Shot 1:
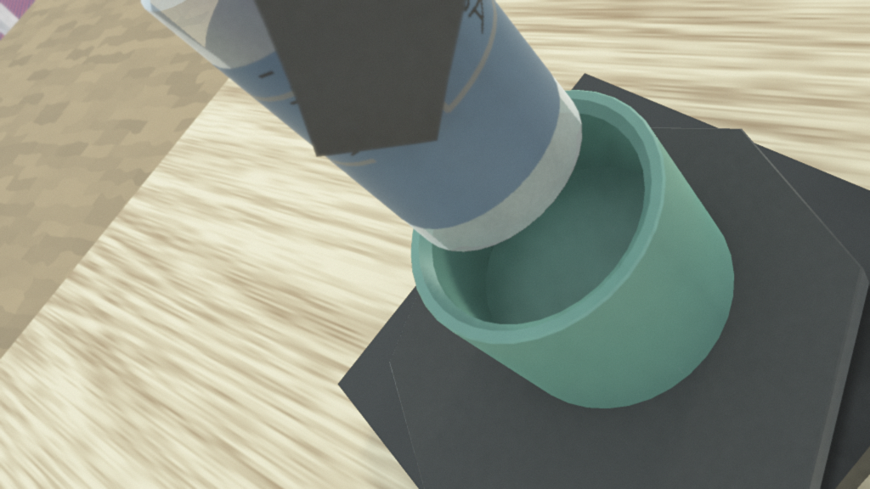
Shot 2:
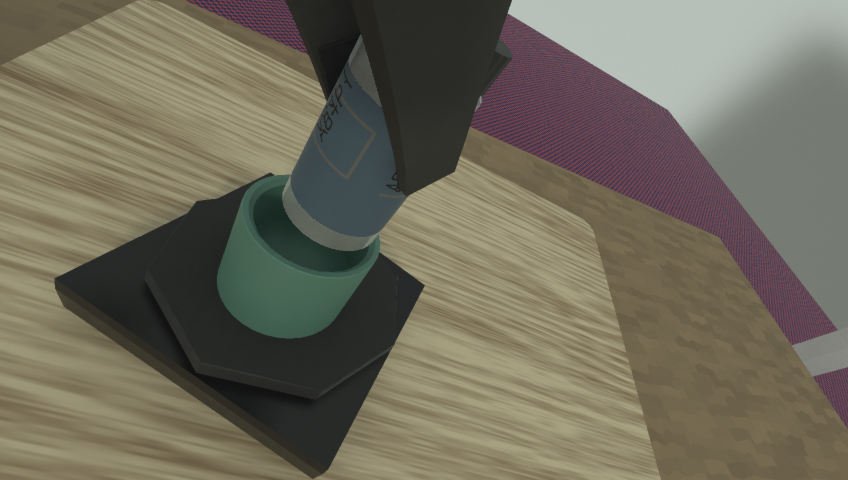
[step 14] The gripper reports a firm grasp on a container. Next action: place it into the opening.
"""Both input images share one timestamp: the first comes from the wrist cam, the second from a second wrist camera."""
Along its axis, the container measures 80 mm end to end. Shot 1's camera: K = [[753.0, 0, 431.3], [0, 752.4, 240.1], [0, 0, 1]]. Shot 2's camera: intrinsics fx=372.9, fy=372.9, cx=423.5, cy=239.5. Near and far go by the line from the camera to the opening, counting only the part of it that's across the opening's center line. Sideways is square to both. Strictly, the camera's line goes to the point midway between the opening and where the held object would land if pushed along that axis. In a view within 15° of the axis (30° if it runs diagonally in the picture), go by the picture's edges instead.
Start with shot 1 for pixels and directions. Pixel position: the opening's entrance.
x=524, y=208
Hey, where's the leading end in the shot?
x=497, y=170
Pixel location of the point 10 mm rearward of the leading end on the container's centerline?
x=467, y=139
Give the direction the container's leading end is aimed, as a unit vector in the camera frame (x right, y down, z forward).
[0.59, 0.48, 0.65]
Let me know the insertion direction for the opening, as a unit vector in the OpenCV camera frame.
[0.57, 0.44, 0.70]
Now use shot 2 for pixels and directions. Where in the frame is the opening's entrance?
x=317, y=221
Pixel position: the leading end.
x=330, y=214
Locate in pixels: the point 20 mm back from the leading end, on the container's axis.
x=354, y=176
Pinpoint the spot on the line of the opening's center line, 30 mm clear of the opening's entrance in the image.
x=348, y=162
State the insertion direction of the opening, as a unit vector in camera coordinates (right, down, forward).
[-0.51, 0.66, 0.55]
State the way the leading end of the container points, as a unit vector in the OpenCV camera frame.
[-0.55, 0.61, 0.57]
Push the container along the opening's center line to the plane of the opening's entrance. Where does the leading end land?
x=322, y=229
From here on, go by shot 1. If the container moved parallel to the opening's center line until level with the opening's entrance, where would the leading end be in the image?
x=519, y=192
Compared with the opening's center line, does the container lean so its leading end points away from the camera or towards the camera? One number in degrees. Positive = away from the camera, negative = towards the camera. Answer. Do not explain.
-4
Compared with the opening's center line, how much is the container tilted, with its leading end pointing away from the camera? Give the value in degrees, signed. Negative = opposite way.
-4
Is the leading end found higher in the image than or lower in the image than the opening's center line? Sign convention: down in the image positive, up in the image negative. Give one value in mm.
-2
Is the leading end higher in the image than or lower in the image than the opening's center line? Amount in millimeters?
2 mm higher
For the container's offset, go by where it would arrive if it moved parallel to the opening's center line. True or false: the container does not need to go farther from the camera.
True
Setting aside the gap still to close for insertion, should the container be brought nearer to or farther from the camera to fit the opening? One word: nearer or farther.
nearer
